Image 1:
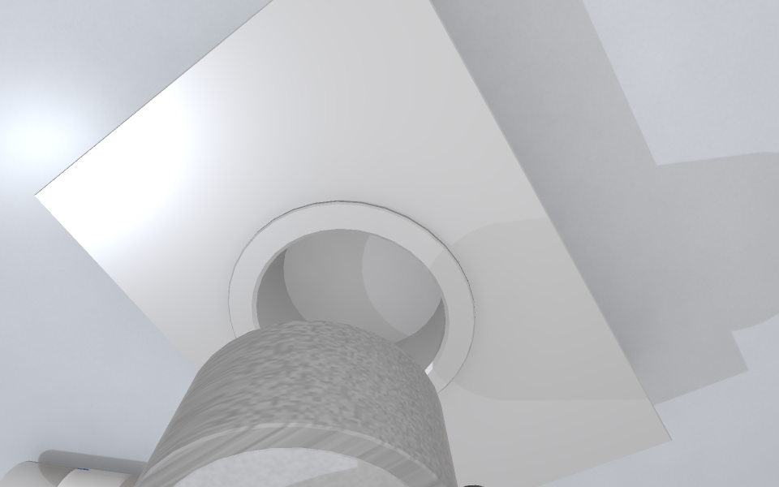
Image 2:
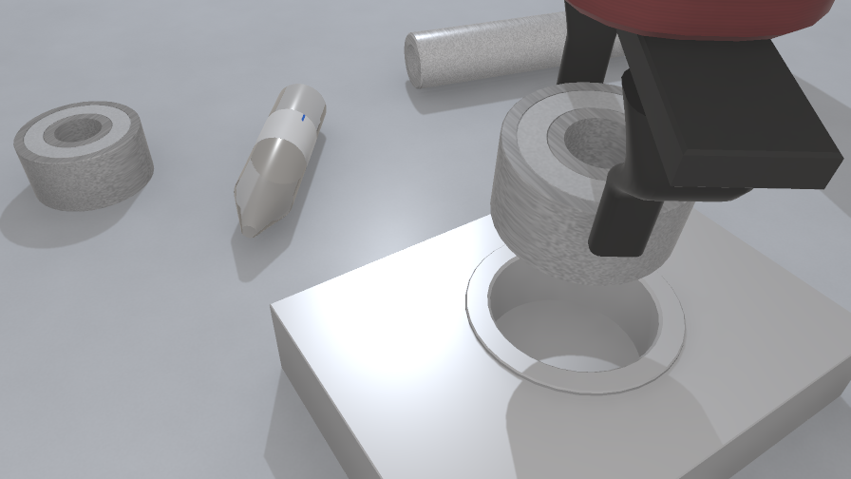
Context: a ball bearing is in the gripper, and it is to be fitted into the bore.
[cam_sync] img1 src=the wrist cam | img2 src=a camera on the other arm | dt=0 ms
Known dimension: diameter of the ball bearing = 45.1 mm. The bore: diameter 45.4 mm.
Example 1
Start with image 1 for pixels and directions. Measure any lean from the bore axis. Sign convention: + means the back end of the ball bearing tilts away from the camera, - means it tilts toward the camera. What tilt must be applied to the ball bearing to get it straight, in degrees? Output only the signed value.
+3
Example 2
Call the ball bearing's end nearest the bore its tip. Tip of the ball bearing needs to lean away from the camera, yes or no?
No
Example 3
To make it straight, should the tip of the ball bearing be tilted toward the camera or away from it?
The tip should be tilted 3° toward the camera.
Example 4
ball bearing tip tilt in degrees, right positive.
-7
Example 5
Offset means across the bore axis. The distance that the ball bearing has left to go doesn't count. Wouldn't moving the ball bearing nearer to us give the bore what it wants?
Yes
